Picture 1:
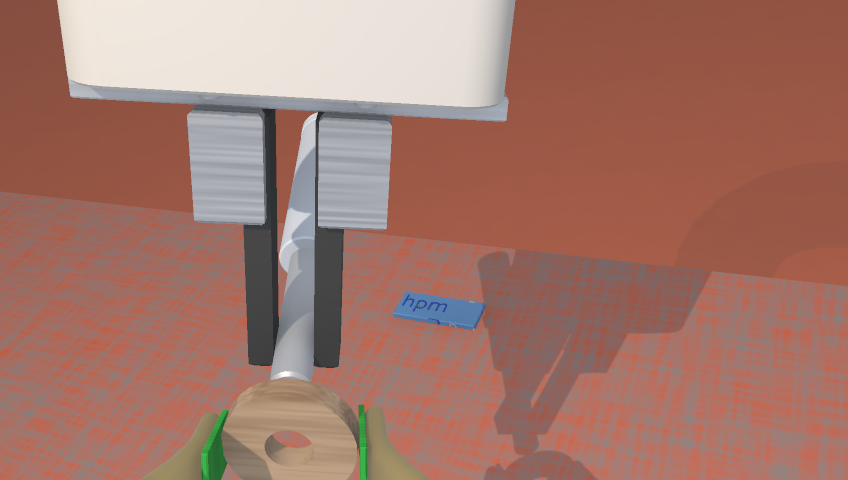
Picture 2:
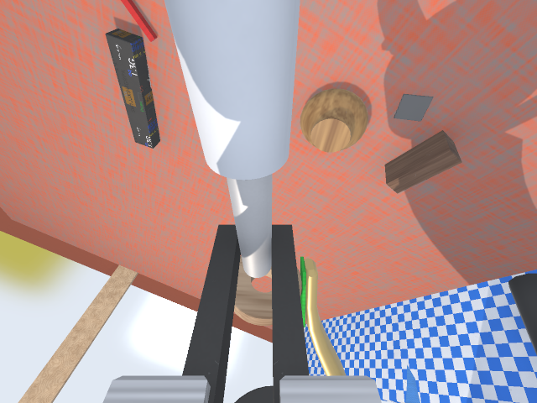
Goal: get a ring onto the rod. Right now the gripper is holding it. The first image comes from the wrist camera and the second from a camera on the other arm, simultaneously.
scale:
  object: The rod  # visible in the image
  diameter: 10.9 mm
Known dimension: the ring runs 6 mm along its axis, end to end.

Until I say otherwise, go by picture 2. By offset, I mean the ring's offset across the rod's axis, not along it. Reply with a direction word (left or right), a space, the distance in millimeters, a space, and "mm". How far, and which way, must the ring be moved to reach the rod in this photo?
left 2 mm

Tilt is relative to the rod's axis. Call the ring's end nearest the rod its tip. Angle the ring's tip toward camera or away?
toward

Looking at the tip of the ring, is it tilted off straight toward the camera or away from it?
Away

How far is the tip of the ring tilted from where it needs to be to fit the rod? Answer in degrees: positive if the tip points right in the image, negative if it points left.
+6°

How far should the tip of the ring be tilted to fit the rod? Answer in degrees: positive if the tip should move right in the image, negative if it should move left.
-6°

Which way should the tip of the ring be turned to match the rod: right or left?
Left
